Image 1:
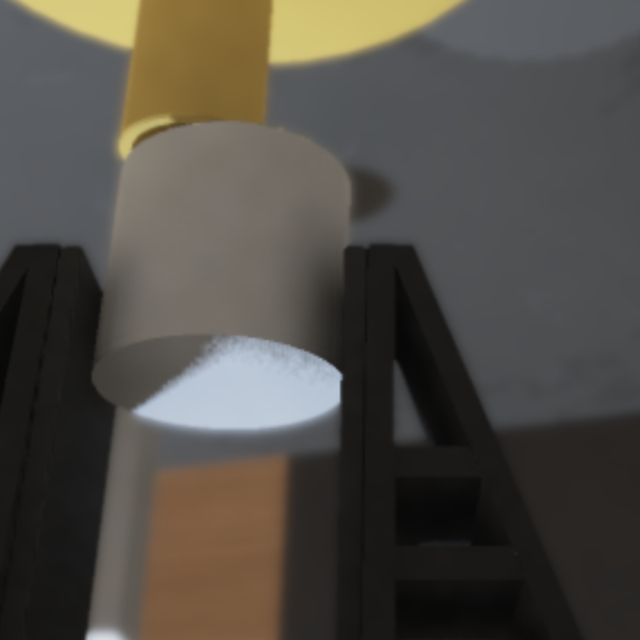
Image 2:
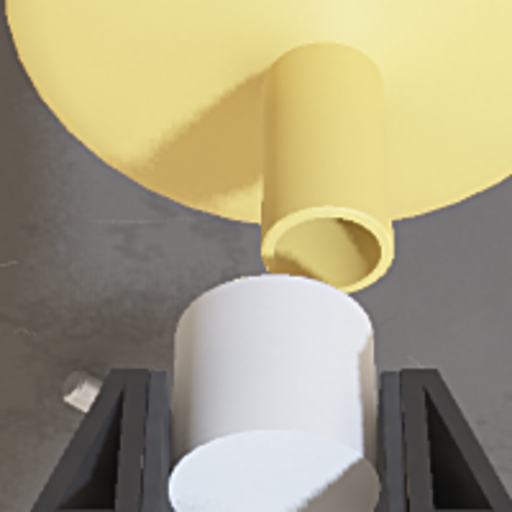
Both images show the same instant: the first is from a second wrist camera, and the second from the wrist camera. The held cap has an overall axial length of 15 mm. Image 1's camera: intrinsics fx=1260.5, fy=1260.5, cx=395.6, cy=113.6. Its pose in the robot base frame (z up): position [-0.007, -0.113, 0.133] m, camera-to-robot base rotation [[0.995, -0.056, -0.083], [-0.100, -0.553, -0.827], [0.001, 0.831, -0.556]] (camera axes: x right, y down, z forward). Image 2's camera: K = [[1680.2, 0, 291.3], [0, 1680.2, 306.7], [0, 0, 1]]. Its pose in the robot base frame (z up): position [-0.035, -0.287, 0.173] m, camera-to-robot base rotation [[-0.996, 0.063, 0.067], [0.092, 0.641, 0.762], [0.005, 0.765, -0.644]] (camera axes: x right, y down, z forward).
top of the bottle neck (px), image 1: [190, 155]
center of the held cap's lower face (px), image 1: [237, 181]
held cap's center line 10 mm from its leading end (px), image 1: [225, 317]
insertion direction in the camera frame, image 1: [0.00, -0.83, 0.56]
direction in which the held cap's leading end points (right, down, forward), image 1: [0.00, -0.83, 0.56]
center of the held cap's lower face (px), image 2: [274, 336]
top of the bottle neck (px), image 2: [327, 254]
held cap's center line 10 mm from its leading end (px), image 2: [274, 440]
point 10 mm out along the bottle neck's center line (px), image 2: [330, 353]
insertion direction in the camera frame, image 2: [-0.01, -0.76, 0.64]
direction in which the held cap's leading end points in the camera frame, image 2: [-0.01, -0.77, 0.64]
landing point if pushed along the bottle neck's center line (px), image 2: [274, 290]
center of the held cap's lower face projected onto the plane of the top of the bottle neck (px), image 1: [241, 121]

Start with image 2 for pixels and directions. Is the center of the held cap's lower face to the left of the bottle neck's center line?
yes

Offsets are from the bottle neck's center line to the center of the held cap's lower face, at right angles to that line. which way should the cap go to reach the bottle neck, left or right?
right

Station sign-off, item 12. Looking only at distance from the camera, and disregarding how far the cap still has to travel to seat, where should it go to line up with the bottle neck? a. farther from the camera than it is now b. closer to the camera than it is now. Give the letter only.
b

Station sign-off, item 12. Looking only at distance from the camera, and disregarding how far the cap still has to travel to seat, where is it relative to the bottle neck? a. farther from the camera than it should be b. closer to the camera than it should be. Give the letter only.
a
